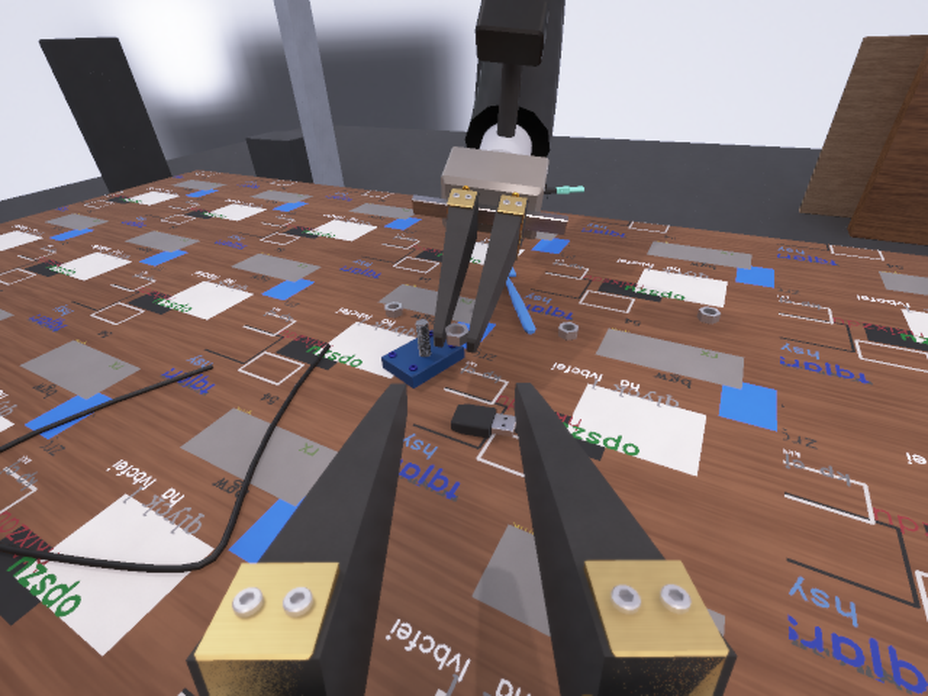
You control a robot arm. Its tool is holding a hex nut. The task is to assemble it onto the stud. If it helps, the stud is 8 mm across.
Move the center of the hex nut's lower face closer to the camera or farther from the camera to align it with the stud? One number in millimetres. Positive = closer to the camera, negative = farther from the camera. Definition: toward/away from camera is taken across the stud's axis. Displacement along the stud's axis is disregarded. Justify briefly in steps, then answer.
Lower end at [456, 339], stud at [421, 322]
Gap along the axis ≈ 0.7 mm
Pushed straight on, it lands at [456, 340]
Its miss has a component of 21.0 px closer to the camera
Scale that way ≈ 0.89 px/mm
Offset = 21.0 / 0.89 = 23.6 mm
So: -23.6
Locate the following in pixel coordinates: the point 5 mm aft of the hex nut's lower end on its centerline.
[456, 332]
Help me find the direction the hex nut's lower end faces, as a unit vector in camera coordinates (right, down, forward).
[0.01, 0.78, 0.62]
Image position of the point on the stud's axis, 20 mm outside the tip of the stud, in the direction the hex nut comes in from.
[418, 293]
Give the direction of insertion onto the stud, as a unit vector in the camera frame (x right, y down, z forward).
[0.04, 0.82, 0.57]
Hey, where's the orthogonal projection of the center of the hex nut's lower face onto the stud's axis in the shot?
[421, 321]
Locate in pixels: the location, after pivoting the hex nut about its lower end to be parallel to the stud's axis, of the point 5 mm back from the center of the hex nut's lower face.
[456, 332]
